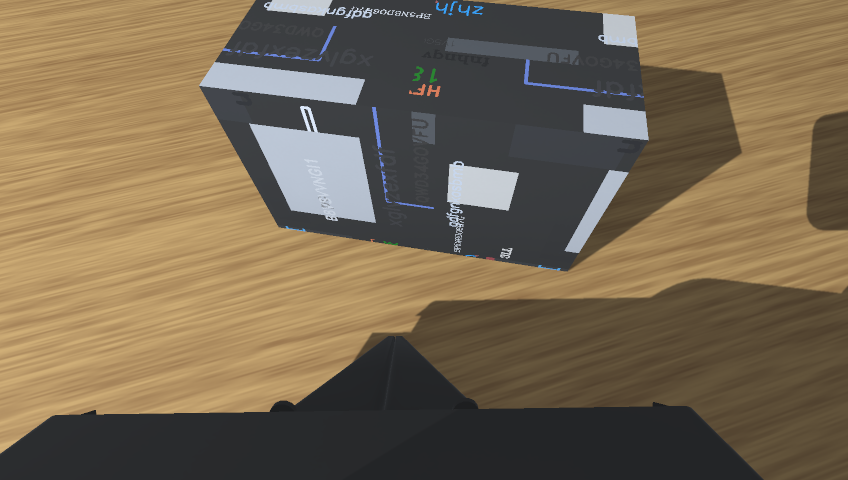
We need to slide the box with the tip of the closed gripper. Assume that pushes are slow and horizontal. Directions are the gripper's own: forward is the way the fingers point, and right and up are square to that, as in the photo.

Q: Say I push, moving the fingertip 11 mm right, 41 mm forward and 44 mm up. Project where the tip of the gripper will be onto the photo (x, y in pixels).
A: (427, 189)

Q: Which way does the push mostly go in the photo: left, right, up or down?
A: up

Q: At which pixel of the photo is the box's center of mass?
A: (429, 138)

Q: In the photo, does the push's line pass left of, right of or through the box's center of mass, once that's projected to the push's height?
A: Through it

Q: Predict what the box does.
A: It slides along with almost no turn.

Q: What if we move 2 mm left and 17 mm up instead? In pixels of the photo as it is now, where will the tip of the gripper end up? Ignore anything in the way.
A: (388, 292)

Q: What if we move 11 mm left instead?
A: (359, 342)
